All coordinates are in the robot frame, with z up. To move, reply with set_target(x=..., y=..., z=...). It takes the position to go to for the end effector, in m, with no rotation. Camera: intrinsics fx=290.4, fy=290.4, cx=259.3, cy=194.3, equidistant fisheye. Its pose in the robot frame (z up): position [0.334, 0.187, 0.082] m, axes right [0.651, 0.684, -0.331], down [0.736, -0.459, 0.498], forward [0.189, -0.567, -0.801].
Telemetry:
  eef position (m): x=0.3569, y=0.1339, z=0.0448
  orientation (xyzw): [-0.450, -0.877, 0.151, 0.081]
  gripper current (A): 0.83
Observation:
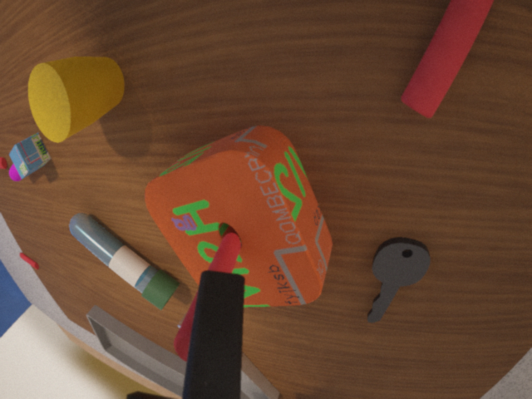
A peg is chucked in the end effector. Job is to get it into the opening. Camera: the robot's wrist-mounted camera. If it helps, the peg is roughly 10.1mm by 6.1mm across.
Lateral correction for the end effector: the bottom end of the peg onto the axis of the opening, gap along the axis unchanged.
set_target(x=0.3545, y=0.1350, z=0.0448)
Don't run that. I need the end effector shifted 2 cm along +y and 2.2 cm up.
set_target(x=0.3569, y=0.1539, z=0.0668)
